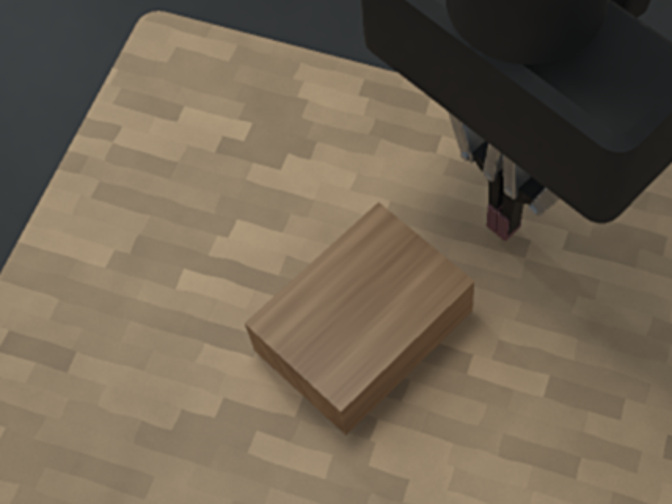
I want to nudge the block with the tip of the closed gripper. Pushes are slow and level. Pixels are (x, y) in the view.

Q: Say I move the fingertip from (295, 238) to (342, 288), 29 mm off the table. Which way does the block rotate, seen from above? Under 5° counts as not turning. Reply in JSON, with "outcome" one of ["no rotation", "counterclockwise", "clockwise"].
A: {"outcome": "no rotation"}
